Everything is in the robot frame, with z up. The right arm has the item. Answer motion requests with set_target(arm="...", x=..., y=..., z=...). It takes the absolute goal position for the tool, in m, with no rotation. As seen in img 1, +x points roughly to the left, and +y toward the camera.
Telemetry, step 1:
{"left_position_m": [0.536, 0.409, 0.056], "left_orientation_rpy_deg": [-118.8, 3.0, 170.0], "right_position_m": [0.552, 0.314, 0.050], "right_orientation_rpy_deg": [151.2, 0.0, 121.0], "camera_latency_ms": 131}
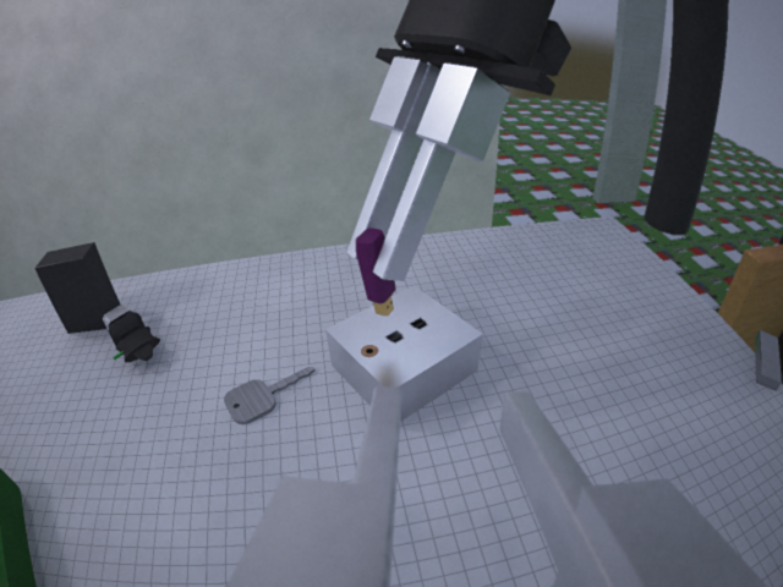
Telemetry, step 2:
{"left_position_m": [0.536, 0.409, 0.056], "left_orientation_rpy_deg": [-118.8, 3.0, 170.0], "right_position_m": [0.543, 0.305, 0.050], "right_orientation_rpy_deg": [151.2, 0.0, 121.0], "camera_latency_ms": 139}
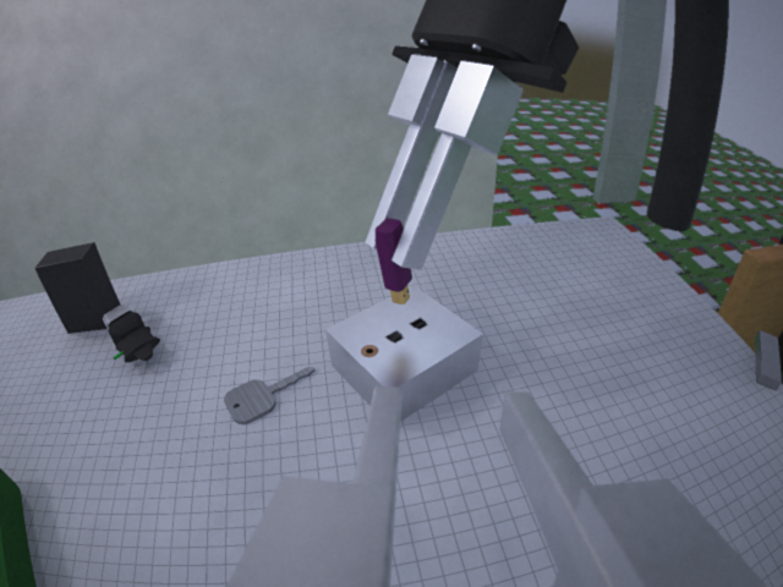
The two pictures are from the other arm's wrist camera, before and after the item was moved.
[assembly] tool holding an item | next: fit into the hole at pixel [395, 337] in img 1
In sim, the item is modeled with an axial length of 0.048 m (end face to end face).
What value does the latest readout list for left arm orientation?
[-118.8, 3.0, 170.0]
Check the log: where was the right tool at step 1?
[0.552, 0.314, 0.050]
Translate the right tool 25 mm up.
set_target(arm="right", x=0.543, y=0.305, z=0.075)
